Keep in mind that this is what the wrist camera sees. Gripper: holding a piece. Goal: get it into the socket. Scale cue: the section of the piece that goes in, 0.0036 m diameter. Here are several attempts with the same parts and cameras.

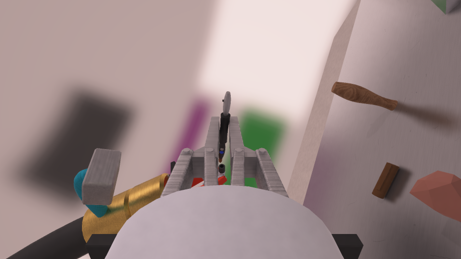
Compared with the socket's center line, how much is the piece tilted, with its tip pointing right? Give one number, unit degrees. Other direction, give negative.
-4
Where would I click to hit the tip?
(220, 162)
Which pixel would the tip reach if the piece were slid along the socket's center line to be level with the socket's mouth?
(220, 167)

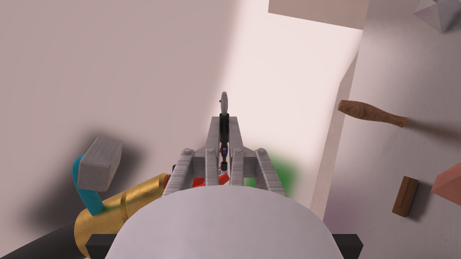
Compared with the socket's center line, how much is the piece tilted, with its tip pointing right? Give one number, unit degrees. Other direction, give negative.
0
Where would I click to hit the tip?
(224, 161)
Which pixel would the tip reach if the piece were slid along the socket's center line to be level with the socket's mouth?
(224, 162)

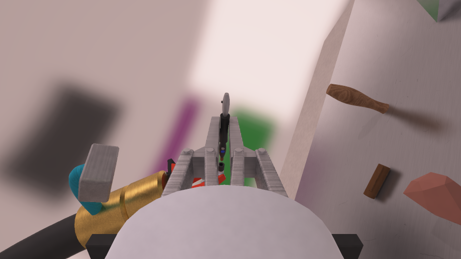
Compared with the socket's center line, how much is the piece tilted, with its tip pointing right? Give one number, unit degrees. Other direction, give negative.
+1
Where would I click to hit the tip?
(221, 160)
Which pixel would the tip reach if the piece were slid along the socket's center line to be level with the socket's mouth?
(221, 164)

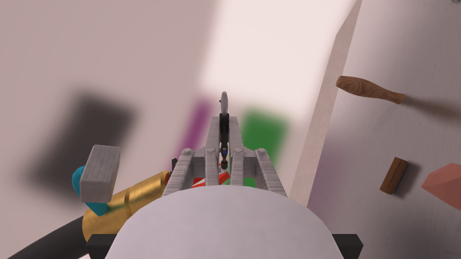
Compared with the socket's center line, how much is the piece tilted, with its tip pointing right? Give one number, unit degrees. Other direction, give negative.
0
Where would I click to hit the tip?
(224, 161)
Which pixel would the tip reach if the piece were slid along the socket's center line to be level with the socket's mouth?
(224, 162)

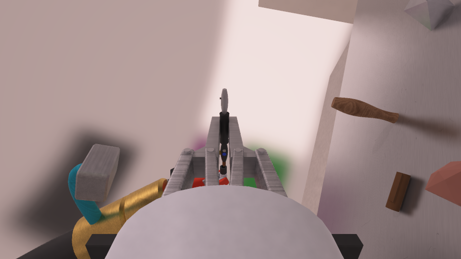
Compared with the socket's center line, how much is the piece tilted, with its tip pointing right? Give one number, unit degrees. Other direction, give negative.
0
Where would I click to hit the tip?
(224, 165)
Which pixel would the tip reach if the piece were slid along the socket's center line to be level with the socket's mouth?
(224, 168)

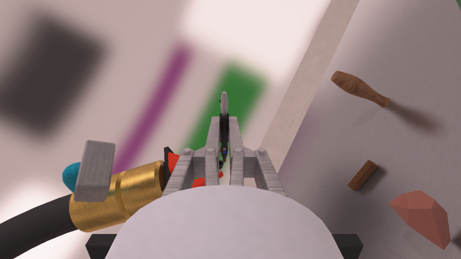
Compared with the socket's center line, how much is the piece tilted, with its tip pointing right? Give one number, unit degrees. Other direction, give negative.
+13
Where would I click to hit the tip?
(224, 161)
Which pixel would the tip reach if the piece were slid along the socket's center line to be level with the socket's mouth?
(223, 163)

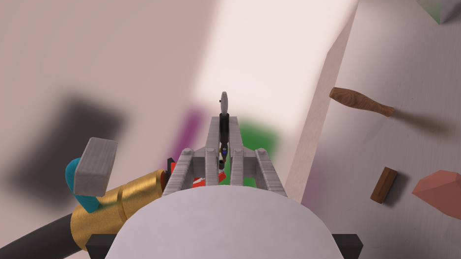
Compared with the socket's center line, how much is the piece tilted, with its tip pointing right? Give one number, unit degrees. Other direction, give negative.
+3
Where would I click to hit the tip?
(224, 161)
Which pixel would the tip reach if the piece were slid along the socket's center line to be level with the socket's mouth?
(224, 162)

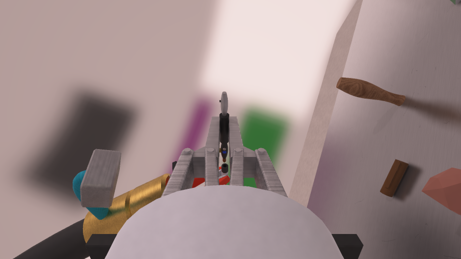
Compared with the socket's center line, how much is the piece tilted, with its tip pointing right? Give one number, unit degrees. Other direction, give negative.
0
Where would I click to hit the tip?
(224, 161)
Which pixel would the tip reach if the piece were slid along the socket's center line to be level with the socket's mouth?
(224, 163)
